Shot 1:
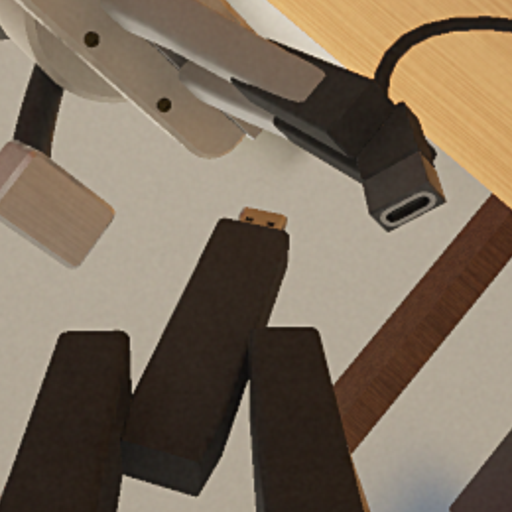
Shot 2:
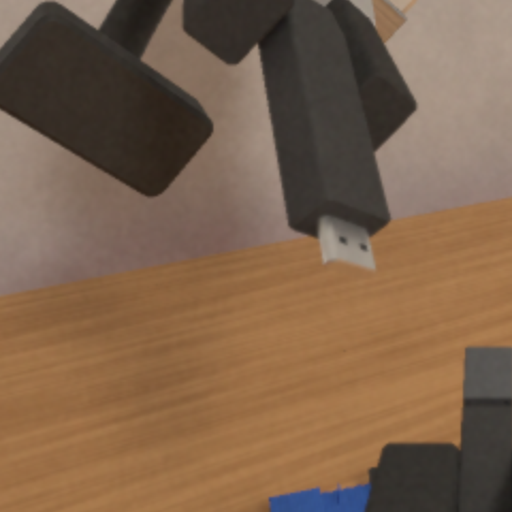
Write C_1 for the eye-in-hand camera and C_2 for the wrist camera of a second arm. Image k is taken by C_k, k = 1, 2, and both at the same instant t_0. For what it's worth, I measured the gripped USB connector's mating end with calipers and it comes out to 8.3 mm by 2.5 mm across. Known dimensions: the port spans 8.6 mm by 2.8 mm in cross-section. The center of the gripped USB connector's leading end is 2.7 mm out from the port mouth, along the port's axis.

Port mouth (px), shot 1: (407, 209)
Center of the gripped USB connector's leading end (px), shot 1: (264, 215)
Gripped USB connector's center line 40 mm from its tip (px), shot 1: (185, 406)
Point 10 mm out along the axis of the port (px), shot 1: (420, 253)
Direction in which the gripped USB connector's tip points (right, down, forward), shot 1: [0.28, -0.46, 0.84]
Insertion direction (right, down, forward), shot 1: [-0.03, -0.59, 0.80]
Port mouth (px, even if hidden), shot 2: (490, 369)
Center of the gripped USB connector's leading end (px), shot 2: (351, 270)
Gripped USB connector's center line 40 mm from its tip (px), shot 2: (304, 50)
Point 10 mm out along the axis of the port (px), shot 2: (492, 310)
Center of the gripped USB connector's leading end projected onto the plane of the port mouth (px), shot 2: (348, 287)
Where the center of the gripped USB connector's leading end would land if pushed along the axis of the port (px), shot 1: (263, 204)

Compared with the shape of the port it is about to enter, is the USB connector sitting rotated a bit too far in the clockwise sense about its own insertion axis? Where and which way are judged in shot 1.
Yes

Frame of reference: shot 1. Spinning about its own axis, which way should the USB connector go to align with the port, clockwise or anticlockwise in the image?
It should go anticlockwise.

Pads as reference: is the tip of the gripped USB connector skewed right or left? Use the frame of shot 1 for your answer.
Right

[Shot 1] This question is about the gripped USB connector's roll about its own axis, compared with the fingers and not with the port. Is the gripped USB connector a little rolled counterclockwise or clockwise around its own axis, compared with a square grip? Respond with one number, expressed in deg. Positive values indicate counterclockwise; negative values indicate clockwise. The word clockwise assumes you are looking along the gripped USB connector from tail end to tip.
-1

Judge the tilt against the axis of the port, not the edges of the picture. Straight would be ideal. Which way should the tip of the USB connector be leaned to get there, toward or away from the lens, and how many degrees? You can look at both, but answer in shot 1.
Toward the lens, 11°

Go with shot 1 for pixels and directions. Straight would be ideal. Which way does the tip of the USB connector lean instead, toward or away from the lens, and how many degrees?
Away from the lens, 11°

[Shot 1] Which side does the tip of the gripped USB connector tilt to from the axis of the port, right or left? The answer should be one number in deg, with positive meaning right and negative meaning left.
16

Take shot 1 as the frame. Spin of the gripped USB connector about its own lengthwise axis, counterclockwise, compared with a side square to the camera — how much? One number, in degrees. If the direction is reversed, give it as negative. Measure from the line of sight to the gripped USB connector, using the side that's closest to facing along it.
15

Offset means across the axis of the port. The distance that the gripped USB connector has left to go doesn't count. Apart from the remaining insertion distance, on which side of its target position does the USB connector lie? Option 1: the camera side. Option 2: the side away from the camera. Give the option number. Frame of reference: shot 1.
1

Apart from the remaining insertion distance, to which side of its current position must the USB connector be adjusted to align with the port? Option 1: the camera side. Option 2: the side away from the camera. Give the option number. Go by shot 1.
2
